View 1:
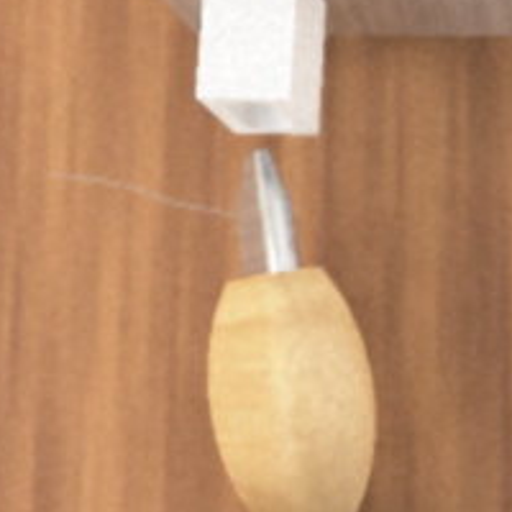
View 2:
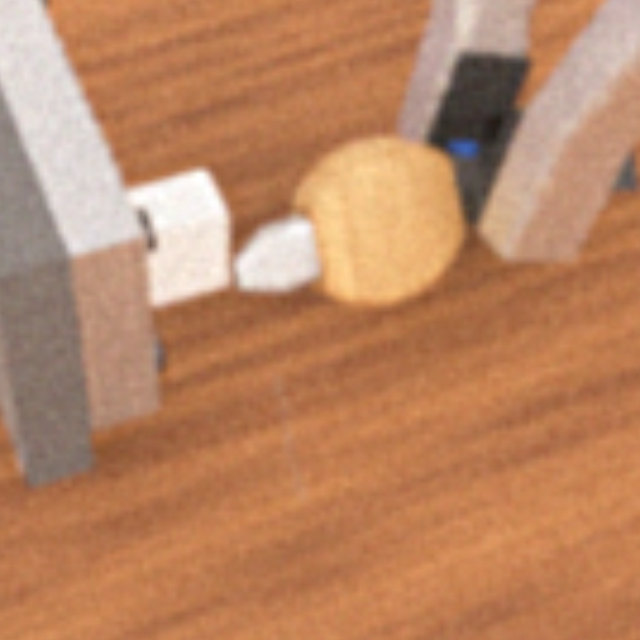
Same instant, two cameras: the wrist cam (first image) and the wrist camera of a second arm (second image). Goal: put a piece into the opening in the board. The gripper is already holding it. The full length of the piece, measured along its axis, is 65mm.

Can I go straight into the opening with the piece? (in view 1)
Not yet. Swing the piece's rear end 11° to the left and 3° nearer to the camera, pivoting on its tip. Twist it 32° anticlockwise, as seen from its rear end. Move the piece 0.86 cm nearer to the camera. Then slide it straight in.
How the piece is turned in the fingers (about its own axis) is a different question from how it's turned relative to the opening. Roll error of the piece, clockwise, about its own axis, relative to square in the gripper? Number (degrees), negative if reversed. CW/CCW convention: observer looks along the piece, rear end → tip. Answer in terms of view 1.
22
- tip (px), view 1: [256, 153]
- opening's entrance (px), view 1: [260, 116]
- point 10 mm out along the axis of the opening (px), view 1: [253, 225]
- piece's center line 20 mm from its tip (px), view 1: [282, 359]
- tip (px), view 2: [235, 275]
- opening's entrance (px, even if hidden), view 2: [217, 227]
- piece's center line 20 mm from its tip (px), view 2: [357, 229]
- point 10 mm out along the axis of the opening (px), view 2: [286, 207]
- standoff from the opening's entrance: 0.17 cm
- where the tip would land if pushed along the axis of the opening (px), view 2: [223, 279]
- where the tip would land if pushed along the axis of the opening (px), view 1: [257, 135]
